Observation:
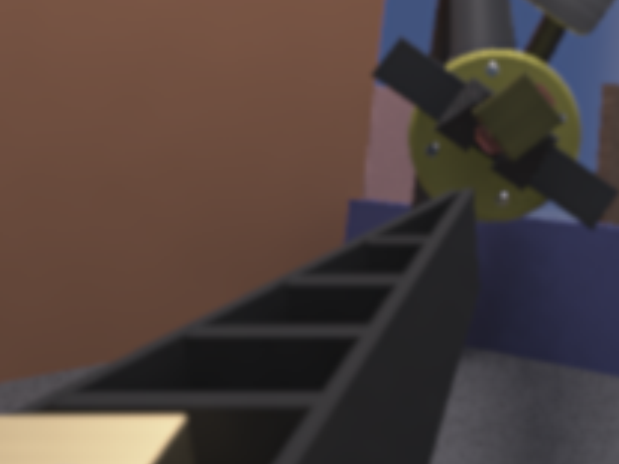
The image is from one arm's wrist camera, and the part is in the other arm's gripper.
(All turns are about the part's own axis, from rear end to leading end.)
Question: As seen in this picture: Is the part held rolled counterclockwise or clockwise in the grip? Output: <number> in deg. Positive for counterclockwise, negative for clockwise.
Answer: -16
